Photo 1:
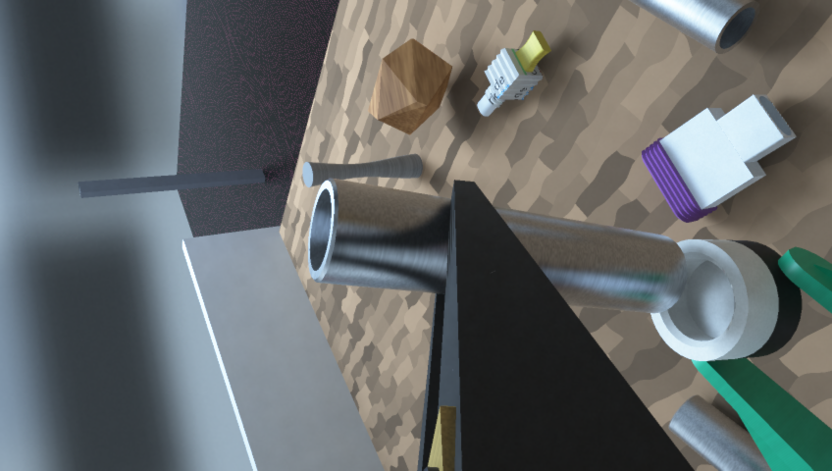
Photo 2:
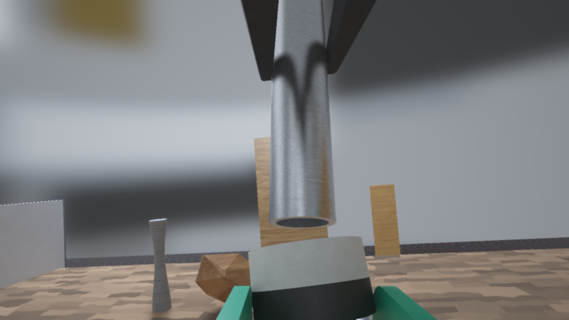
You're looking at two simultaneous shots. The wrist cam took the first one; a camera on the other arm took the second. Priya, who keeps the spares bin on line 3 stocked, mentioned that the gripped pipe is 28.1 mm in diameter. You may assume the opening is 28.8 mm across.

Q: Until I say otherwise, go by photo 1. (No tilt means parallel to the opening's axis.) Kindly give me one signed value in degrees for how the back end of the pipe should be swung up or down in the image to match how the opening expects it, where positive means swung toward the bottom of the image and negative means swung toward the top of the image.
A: +5.6°
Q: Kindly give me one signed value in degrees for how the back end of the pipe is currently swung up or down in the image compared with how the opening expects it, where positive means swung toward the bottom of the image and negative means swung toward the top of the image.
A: -5.6°
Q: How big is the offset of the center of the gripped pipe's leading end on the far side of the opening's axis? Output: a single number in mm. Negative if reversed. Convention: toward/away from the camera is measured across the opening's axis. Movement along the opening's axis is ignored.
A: +6.9
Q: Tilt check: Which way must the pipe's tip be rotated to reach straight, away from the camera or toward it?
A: The tip must be rotated 4.5° toward the camera.
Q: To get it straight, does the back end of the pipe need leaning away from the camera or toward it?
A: Away from the camera
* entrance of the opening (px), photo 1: (692, 299)
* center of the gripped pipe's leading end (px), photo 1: (653, 273)
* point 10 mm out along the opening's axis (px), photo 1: (670, 299)
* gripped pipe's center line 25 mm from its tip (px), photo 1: (598, 266)
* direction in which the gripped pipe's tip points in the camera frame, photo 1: [0.91, 0.13, 0.39]
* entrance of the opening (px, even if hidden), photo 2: (304, 245)
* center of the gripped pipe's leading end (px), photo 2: (302, 223)
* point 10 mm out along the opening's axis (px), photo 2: (300, 219)
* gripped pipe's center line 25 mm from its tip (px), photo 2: (301, 167)
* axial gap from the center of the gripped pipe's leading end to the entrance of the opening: 10.2 mm
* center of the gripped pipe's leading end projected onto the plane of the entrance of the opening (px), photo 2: (305, 248)
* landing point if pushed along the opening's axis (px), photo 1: (675, 273)
